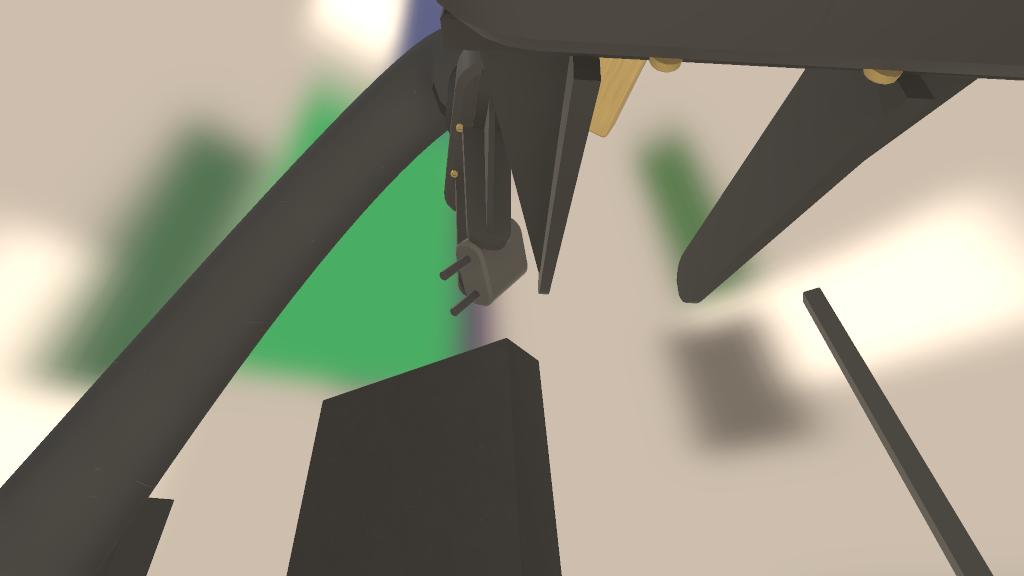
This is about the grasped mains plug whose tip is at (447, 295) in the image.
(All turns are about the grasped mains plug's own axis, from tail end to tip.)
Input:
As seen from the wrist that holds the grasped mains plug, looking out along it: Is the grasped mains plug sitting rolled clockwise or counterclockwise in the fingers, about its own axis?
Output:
clockwise
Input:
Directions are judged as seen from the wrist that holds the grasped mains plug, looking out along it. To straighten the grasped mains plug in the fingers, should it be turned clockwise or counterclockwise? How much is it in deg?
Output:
31° counterclockwise
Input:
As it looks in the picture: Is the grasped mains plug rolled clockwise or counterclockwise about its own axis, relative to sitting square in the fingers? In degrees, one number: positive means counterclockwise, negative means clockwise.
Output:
31
